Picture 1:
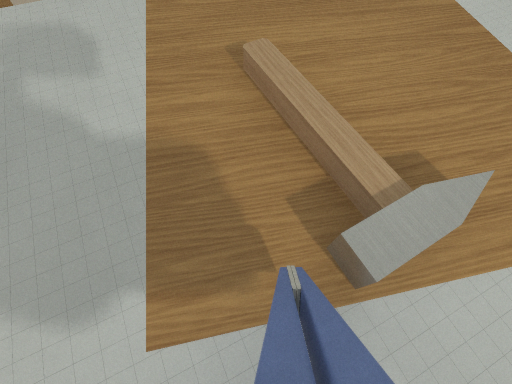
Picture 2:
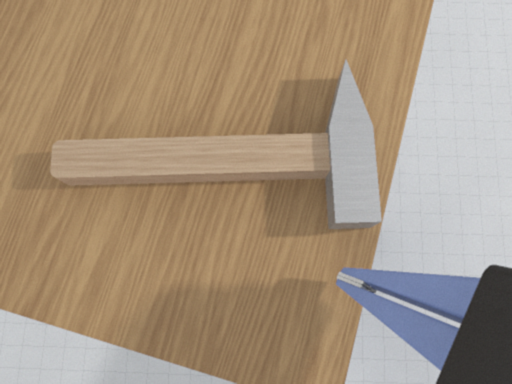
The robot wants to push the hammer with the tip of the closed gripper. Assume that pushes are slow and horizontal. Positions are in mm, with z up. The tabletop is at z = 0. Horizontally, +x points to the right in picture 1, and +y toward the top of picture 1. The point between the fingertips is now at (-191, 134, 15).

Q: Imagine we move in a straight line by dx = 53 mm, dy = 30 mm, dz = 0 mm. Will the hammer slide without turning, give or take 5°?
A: Yes
